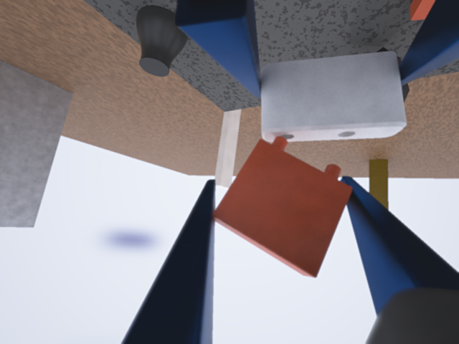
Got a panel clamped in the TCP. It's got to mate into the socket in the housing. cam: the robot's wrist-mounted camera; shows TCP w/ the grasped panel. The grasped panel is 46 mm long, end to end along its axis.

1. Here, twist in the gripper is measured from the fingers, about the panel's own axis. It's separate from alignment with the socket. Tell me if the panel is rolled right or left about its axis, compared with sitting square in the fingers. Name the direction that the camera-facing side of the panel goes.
Right

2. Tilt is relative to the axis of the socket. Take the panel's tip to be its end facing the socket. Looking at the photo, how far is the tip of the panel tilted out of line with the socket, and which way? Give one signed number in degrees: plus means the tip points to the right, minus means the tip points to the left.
24°

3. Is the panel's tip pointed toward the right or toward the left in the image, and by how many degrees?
Toward the right, 24°

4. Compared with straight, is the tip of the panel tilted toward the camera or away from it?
The tip is tilted 21° away from the camera.

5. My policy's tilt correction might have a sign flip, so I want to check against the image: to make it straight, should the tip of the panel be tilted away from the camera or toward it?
The tip should be tilted toward the camera.

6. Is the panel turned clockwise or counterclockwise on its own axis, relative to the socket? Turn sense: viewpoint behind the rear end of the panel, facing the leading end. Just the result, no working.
Clockwise

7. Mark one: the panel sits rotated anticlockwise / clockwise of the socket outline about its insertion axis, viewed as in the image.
clockwise

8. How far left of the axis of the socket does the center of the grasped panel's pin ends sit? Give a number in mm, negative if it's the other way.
4

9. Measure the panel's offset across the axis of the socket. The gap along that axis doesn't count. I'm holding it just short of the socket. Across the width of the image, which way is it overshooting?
To the left.
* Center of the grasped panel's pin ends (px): (307, 153)
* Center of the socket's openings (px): (315, 135)
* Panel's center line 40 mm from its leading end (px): (267, 231)
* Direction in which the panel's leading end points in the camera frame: [0.51, -0.79, 0.34]
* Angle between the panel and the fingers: 36 degrees
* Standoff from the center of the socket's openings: 8 mm
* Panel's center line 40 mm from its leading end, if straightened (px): (312, 246)
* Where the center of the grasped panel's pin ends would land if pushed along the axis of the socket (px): (307, 136)
